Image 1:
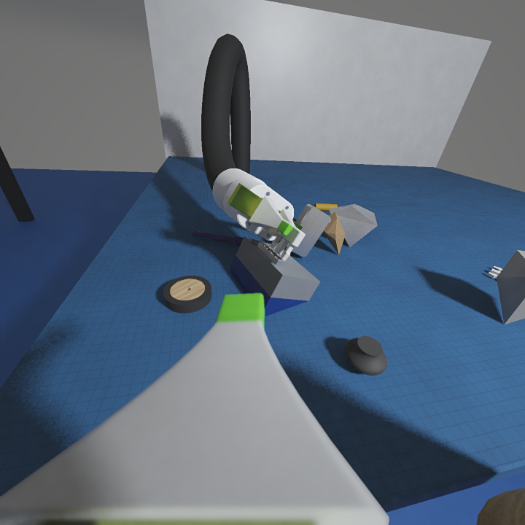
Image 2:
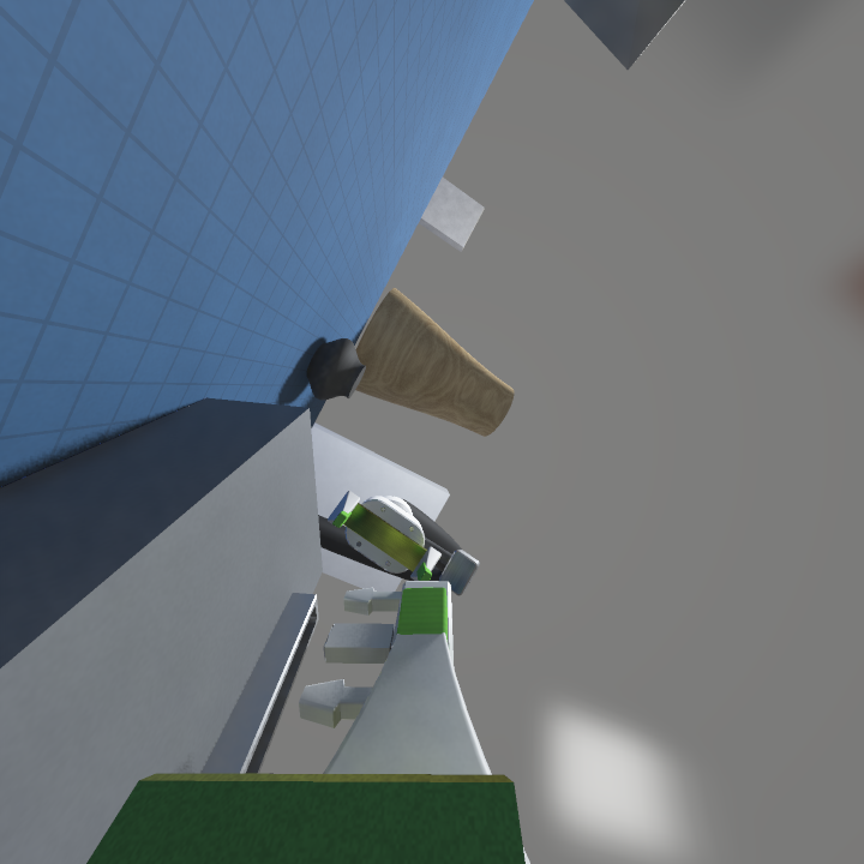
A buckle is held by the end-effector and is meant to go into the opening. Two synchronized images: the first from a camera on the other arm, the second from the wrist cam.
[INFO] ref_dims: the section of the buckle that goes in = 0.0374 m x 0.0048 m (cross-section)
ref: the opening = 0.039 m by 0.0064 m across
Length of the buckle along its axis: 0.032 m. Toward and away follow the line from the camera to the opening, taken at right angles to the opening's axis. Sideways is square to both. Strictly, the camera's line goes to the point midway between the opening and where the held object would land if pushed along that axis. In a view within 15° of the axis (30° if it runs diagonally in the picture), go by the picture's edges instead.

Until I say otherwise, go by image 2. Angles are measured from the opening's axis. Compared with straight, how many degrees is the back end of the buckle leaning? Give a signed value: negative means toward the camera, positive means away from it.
-5°
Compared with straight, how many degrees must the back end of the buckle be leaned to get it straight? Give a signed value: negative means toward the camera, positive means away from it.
+5°
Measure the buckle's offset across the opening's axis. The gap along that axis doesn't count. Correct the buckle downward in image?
Yes
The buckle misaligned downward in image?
No
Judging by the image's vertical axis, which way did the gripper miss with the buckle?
Up
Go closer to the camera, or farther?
Closer.
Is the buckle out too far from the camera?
Yes
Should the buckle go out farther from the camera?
No
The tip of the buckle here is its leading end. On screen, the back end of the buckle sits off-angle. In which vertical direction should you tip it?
Down
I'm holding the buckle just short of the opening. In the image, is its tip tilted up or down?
Down
